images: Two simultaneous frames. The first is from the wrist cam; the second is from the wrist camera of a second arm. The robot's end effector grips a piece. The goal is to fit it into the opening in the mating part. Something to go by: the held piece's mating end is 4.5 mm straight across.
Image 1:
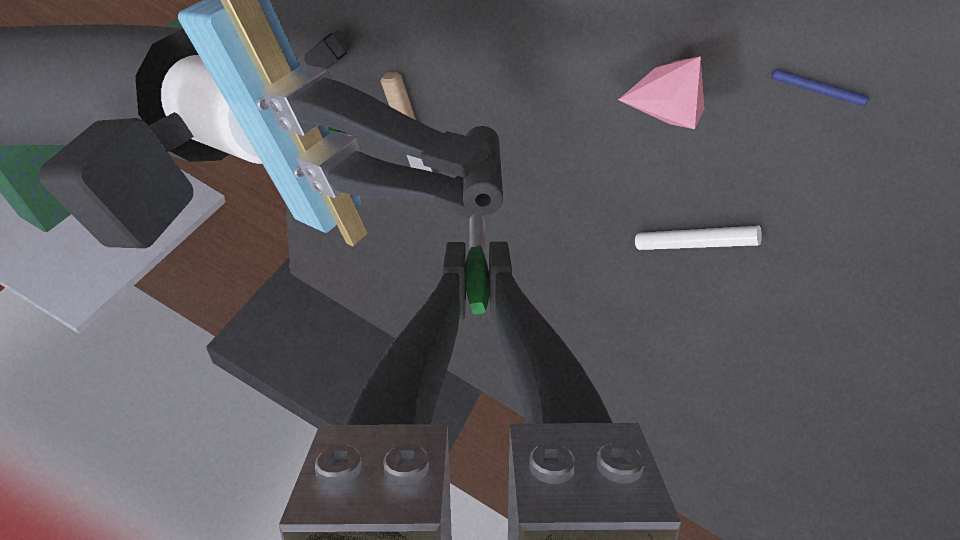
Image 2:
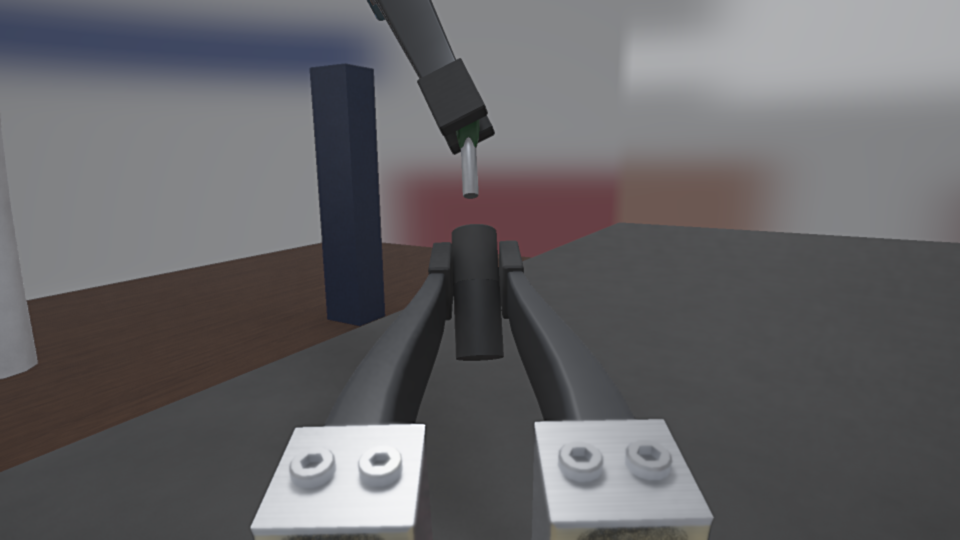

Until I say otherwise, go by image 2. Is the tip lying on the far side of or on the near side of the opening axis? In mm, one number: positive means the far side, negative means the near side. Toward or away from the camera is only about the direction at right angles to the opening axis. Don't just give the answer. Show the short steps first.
Image 2: tip at (470, 195), opening at (474, 231)
Image 1: tip at (476, 219), opening at (483, 200)
Let g be the gap along the axis, d the offset away from image 2's camera, and s the offset to the right in image 2
s ≈ -0.4 mm
In image 2 it looks 10.1 mm out along the axis: 0.94 g - 0.34 d = 10.1
In image 1 it looks -2.0 mm across the axis (right is positive): 0.98 d + 0.18 s = -2.0
Solving: g = 10.0 mm, d = -2.0 mm
Answer: -2.0
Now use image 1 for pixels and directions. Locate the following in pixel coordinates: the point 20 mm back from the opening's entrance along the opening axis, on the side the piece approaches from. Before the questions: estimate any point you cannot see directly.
(484, 240)
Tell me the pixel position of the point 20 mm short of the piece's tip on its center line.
(477, 264)
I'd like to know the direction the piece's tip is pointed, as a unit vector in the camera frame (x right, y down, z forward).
[0.00, -0.69, 0.72]
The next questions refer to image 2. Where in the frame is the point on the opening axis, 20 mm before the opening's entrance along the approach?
(471, 167)
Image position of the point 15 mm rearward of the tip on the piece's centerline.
(468, 148)
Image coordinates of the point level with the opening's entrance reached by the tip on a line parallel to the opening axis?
(472, 229)
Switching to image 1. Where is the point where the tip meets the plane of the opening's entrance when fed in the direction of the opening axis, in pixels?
(476, 200)
